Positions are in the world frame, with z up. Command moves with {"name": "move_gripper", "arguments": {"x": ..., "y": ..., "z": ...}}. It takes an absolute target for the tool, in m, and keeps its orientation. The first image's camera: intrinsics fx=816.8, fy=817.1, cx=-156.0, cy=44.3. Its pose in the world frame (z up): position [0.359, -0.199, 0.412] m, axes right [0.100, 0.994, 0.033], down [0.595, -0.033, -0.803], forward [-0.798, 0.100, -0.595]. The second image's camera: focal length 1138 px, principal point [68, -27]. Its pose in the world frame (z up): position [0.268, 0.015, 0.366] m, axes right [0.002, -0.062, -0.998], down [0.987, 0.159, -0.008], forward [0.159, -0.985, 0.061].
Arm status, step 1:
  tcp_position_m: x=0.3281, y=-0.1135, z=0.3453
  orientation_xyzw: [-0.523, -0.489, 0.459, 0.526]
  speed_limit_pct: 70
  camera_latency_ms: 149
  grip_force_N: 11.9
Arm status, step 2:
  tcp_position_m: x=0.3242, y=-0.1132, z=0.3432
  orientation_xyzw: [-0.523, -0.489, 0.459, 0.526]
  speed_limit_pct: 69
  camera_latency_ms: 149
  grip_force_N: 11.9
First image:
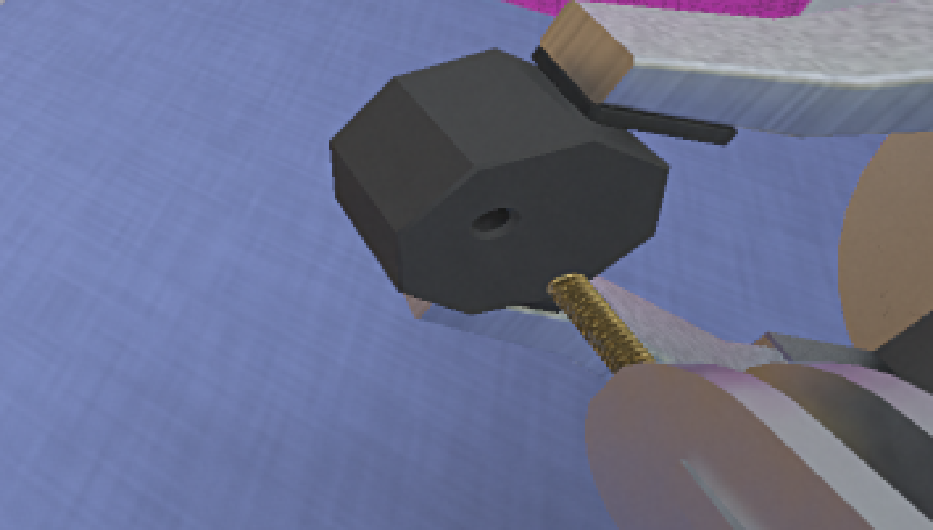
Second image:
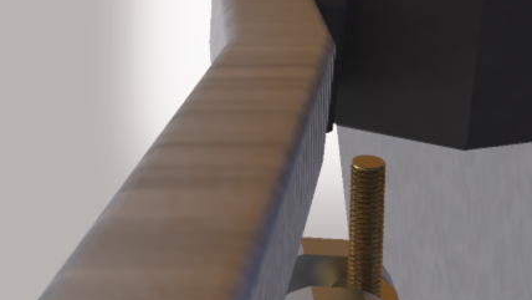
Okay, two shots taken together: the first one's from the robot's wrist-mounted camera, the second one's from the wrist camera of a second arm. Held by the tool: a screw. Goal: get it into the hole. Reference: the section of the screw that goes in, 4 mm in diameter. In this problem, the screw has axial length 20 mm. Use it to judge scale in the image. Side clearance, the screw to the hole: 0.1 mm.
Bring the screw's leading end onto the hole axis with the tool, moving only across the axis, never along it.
{"name": "move_gripper", "arguments": {"x": 0.3243, "y": -0.1127, "z": 0.3408}}
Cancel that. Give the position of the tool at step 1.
x=0.3281, y=-0.1135, z=0.3453
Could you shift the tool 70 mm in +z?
{"name": "move_gripper", "arguments": {"x": 0.3242, "y": -0.1132, "z": 0.4132}}
